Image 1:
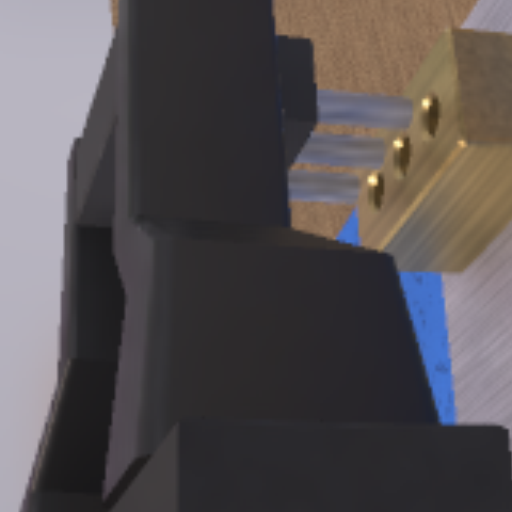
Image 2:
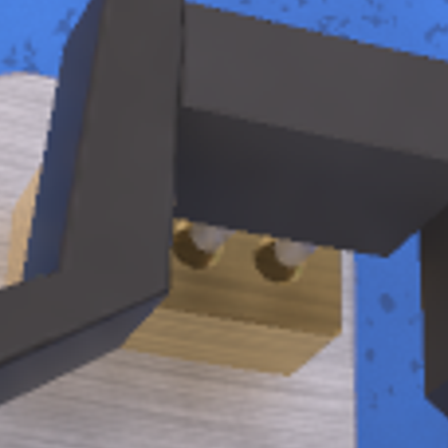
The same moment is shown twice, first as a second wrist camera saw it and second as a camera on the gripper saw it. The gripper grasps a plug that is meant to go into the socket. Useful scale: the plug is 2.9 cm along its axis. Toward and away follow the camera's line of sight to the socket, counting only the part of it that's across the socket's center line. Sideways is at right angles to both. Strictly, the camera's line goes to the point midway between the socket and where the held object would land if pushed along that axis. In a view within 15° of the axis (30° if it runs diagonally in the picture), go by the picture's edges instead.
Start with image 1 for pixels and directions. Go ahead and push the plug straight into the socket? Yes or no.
Yes. It's lined up and straight, so push it straight in.

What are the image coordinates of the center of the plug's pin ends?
(379,153)

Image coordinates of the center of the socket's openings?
(401,155)

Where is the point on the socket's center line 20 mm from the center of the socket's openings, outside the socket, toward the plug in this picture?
(208,139)

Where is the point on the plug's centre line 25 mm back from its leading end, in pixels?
(133,131)

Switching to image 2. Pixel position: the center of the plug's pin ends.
(207,235)

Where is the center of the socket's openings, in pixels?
(196,245)

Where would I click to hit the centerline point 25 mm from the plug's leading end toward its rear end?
(319,107)

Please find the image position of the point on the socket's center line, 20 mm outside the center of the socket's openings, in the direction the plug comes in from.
(281,148)

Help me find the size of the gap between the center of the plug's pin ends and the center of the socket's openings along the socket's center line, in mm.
2.4 mm

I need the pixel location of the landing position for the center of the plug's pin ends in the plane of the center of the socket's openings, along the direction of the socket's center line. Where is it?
(197,245)

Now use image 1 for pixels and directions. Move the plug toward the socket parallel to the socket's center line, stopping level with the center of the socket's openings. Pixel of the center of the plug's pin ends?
(402,155)
